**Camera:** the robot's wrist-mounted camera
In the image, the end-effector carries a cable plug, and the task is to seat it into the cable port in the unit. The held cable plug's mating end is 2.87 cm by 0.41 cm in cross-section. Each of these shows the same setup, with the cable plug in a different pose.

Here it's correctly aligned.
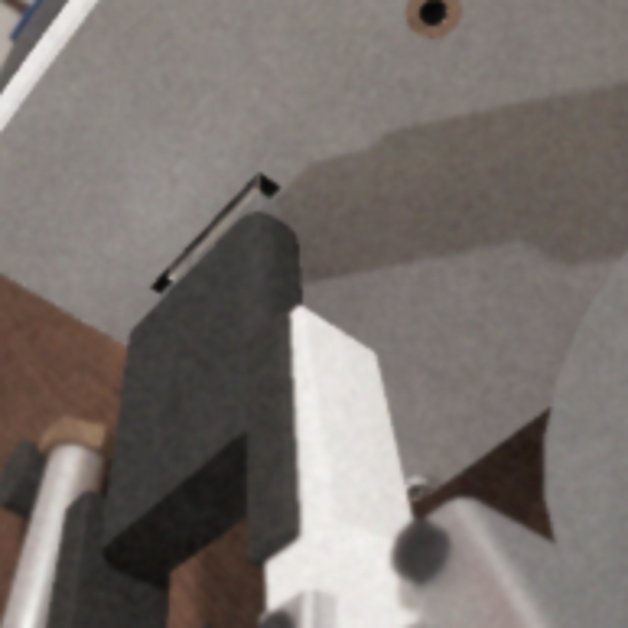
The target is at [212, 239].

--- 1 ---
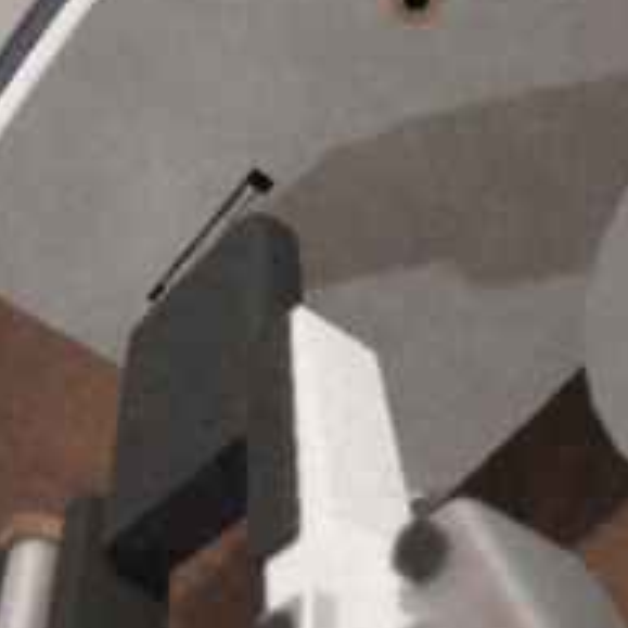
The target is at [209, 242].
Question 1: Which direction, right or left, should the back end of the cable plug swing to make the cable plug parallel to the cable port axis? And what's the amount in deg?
7° right
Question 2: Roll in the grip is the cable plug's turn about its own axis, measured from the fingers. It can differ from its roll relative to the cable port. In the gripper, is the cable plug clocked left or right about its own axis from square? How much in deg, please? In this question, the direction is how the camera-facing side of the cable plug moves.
0°
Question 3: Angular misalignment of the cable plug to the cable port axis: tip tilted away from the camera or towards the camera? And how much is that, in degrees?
7° towards
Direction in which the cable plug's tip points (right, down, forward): [0.00, -0.61, 0.80]
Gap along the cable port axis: 5.3 mm

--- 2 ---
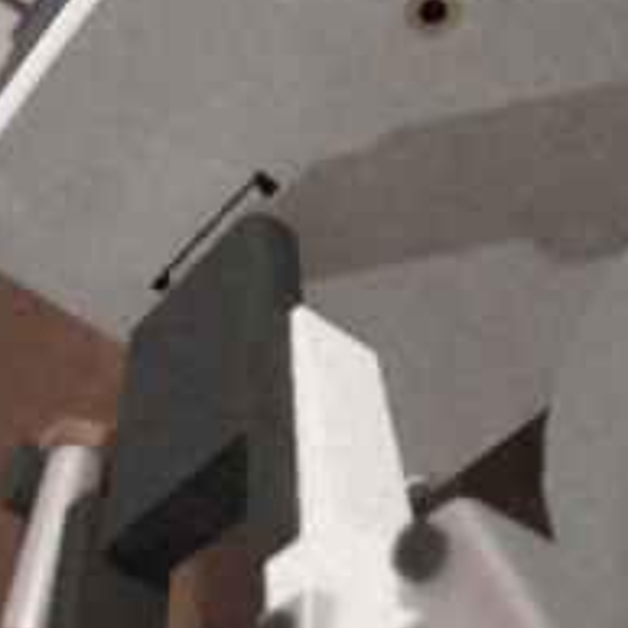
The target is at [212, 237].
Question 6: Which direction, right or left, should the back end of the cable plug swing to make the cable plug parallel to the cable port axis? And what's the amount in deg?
0°
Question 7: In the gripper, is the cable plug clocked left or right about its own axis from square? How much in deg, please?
0°
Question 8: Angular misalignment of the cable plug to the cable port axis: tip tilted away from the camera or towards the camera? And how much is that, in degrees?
0°
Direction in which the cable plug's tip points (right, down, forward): [0.00, -0.61, 0.80]
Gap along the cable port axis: 5.4 mm

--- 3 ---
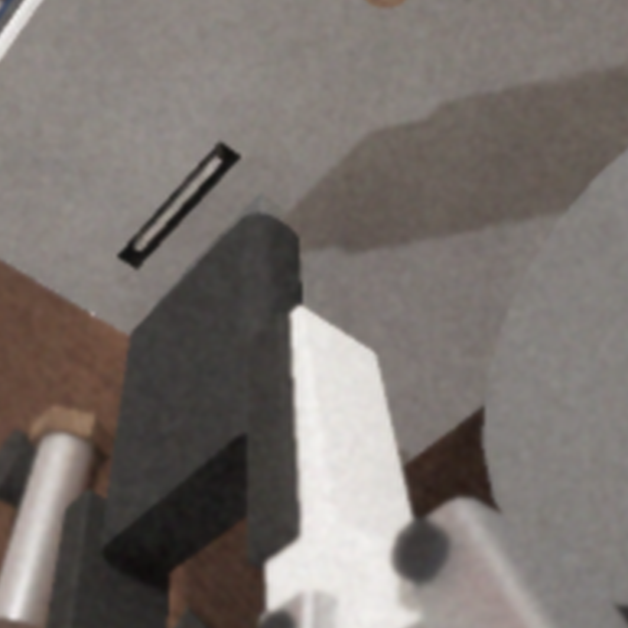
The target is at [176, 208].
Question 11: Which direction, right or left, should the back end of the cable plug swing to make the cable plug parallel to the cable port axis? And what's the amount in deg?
0°
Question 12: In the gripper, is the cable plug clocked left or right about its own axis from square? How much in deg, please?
0°
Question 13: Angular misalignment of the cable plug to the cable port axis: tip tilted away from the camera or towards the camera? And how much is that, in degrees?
0°
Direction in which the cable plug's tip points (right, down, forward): [0.00, -0.60, 0.80]
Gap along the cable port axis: 10.9 mm

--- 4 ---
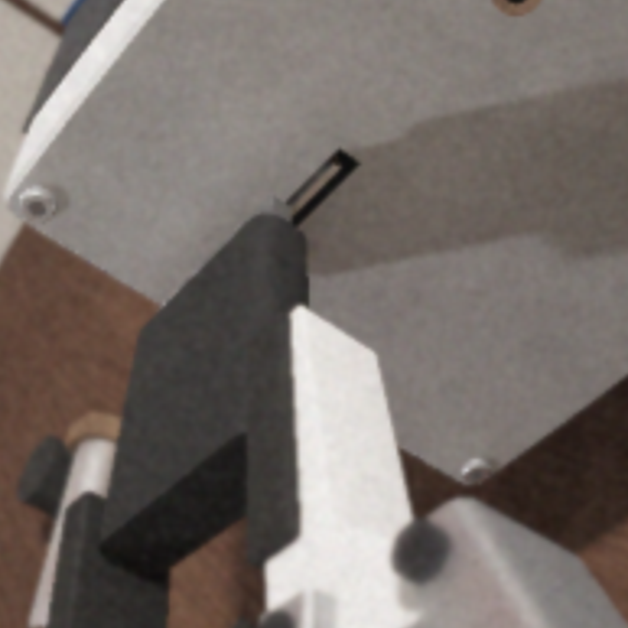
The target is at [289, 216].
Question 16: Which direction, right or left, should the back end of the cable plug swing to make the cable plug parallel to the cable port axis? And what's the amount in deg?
2° right
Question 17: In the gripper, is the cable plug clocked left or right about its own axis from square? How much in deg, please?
0°
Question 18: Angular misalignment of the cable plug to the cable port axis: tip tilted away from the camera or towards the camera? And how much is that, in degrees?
0°
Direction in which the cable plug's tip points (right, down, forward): [0.04, -0.60, 0.80]
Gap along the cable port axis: 6.9 mm

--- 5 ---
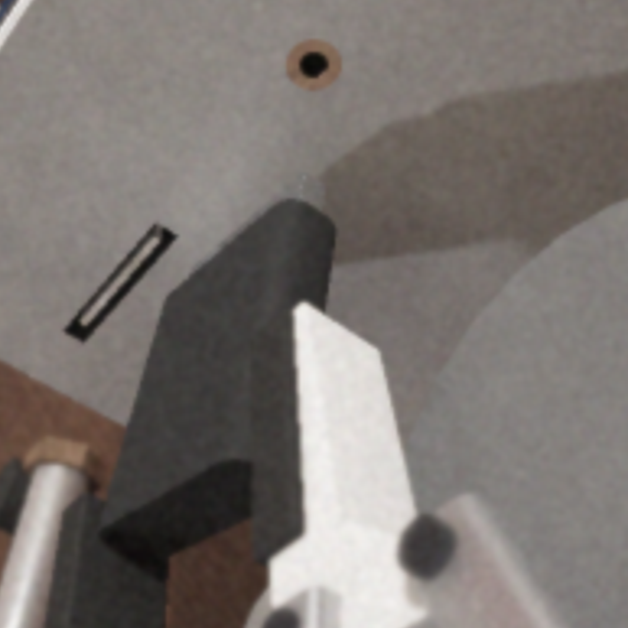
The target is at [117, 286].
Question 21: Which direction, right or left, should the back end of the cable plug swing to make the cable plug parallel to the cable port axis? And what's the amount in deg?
8° right
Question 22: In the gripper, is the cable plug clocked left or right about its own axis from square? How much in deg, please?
1° left
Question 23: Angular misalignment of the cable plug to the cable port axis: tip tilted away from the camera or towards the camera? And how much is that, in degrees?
10° towards
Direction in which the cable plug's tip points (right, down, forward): [0.16, -0.71, 0.68]
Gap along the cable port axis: 4.8 mm

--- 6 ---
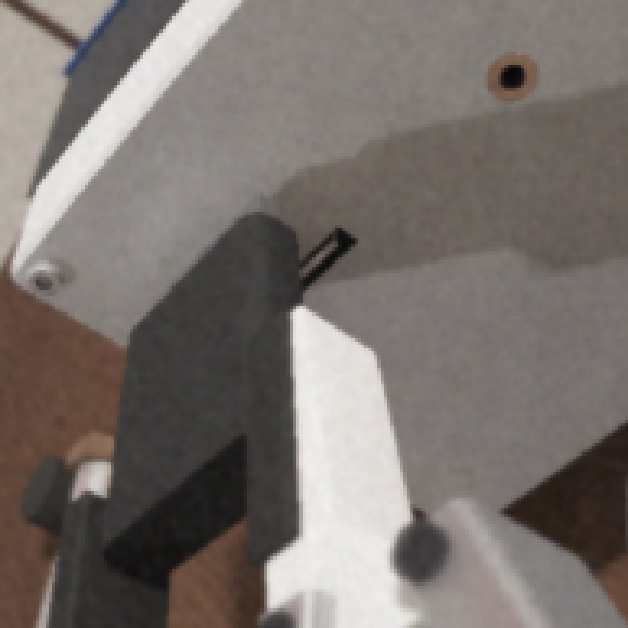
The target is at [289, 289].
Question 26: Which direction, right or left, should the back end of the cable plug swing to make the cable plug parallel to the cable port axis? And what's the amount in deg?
0°
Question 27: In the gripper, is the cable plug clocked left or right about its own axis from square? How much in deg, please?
0°
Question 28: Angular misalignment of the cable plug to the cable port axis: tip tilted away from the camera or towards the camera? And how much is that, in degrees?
0°
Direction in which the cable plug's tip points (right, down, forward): [0.00, -0.61, 0.80]
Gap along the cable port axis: 3.7 mm

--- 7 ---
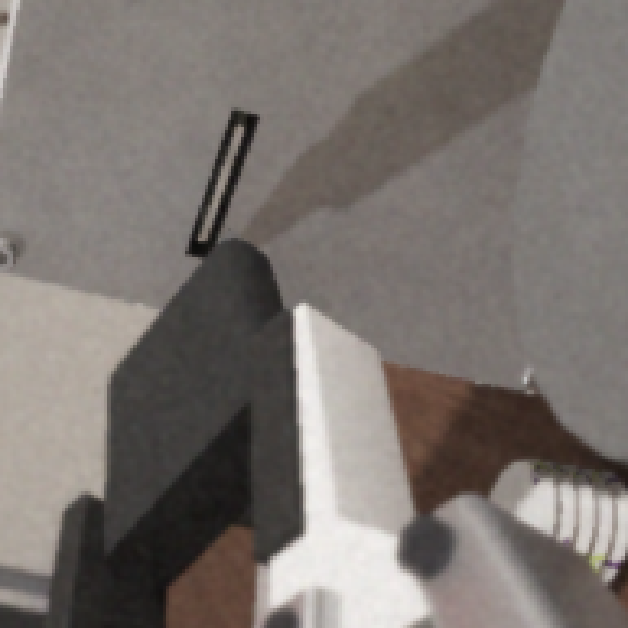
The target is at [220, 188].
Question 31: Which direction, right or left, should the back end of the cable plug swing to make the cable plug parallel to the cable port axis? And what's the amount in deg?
5° left
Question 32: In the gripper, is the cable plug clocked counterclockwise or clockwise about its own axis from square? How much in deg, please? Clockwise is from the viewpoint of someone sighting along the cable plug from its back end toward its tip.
0°
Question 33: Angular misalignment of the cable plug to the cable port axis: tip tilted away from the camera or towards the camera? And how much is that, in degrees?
12° away
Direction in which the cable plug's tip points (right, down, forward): [-0.11, -0.44, 0.89]
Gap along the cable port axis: 11.6 mm
